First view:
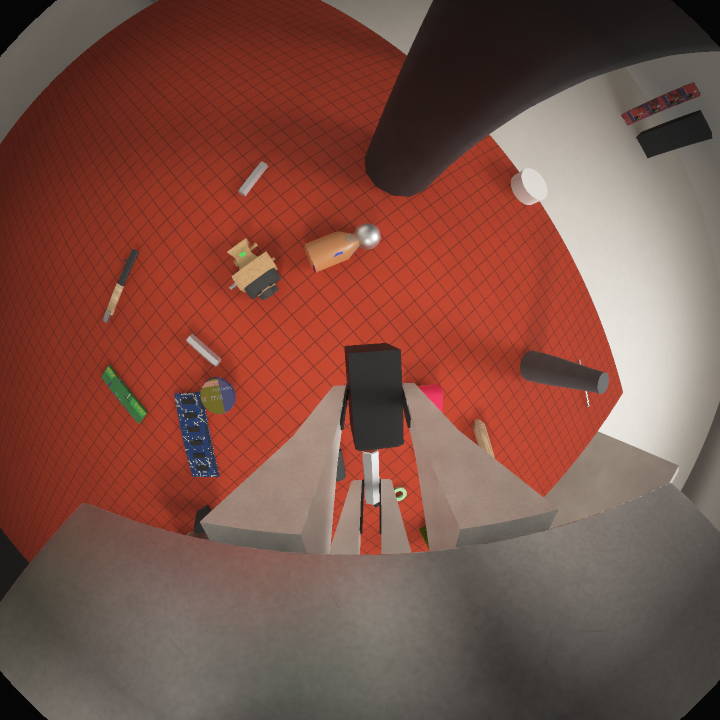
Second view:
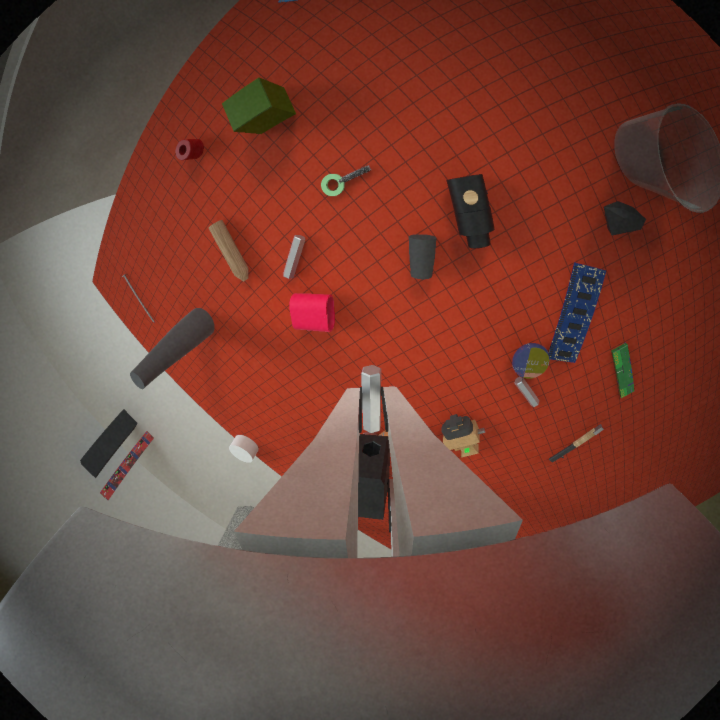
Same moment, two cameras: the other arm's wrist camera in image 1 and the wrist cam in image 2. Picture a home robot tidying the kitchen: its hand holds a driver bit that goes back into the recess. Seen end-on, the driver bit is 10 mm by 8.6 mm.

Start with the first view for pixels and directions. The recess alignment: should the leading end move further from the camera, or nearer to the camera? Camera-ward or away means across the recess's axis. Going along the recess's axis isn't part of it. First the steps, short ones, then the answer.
The first view: leading end at [370, 449], recess at [369, 434]
The second view: leading end at [372, 427], recess at [371, 448]
Let g be the gap along the axis, d the offset away from the first view's camera, and s the offset to the right in the first view
s ≈ -0.4 mm
In the first view it looks 8.6 mm out along the axis: 0.92 g - 0.39 d = 8.6
In the second view it looks 11.6 mm out along the axis: 0.61 g + 0.79 d + 0.05 s = 11.6
Solving: g = 11.7 mm, d = 5.6 mm
Answer: nearer
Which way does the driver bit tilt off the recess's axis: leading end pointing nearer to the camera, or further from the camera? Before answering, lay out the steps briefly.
Leading end at [370, 449]
30 mm back along its center line: [372, 491]
If it were straight, that would be at [372, 492]
The difference has a component of 1.3 px further from the camera
At about 0.91 px/mm, that's 1.3 / 0.91 = 1.4 mm
Its back end leans asin(1.4 / 30) = 3° that way, so its leading end points nearer to the camera
Answer: nearer
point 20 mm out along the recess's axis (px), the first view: [371, 466]
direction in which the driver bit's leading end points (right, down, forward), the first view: [-0.05, -0.98, -0.21]
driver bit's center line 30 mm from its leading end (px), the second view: [371, 382]
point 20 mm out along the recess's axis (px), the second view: [370, 424]
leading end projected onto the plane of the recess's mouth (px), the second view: [372, 441]
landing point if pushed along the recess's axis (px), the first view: [369, 430]
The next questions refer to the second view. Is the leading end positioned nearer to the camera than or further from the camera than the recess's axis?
further
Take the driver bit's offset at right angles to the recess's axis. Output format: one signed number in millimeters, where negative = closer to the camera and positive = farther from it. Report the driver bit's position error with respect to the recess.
5.6
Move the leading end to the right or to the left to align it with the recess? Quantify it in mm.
left, 0.7 mm
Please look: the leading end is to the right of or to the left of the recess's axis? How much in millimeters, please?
right, 0.7 mm
